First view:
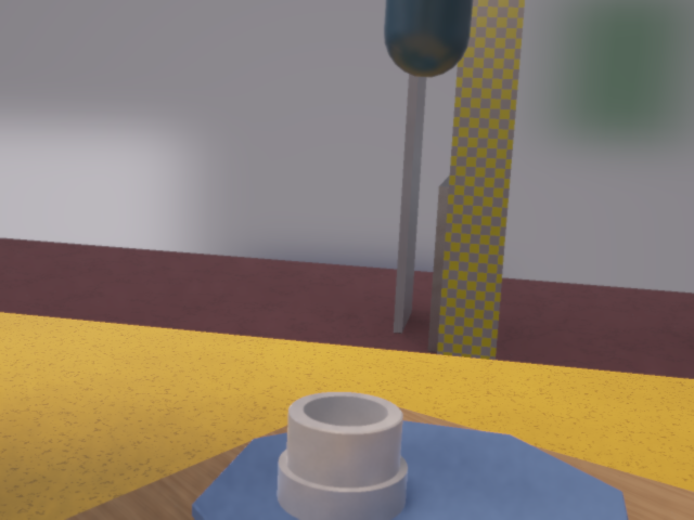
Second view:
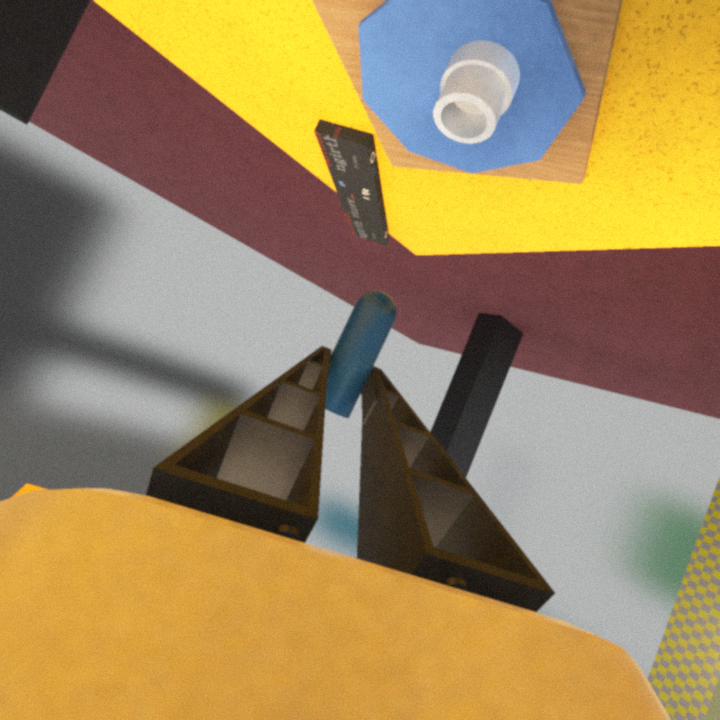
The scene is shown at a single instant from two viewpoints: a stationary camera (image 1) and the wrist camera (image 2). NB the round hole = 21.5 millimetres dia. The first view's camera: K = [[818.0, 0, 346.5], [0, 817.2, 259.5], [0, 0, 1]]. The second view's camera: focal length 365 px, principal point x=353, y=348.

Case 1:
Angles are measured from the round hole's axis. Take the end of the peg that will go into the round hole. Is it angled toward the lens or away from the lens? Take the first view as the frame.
Away from the lens
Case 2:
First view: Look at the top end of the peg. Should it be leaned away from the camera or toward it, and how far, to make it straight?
Away from the camera, 2 degrees
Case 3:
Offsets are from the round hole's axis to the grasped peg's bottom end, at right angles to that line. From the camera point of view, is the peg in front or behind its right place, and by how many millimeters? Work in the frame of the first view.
Behind, 5.5 mm
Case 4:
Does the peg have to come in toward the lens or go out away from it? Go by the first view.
in
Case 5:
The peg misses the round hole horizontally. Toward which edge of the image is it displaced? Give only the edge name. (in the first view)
right
